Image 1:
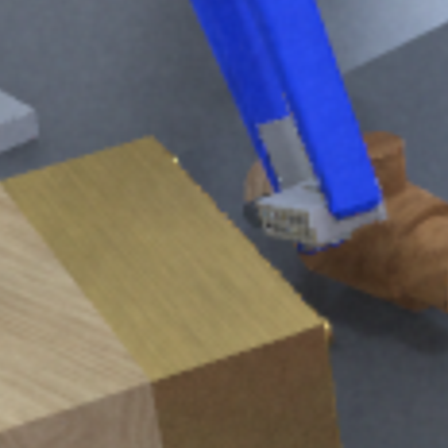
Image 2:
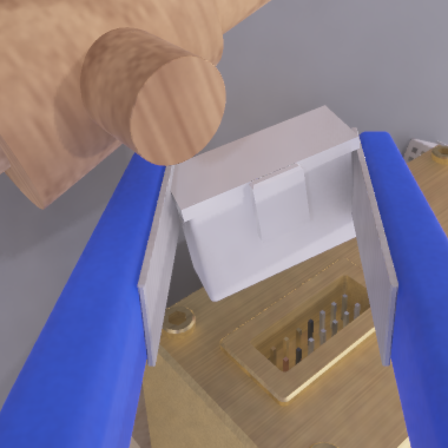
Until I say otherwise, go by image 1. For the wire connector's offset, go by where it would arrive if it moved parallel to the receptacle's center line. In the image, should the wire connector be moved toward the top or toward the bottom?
Bottom

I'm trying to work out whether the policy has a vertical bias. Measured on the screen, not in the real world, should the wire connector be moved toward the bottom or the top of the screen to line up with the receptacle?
Bottom

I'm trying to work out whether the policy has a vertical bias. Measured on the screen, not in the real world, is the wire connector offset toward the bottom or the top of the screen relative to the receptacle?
Top

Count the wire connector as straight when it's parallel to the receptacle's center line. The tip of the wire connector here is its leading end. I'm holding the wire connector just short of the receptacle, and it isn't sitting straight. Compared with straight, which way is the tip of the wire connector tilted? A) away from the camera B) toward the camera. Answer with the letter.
B

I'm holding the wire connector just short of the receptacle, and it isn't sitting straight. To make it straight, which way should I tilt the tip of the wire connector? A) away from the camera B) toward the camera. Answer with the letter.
A

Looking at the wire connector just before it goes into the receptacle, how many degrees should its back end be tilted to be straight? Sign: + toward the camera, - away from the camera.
+8°

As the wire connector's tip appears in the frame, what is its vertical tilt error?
Tip tilted down

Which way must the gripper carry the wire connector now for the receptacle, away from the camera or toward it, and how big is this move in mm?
Toward the camera, 8 mm.
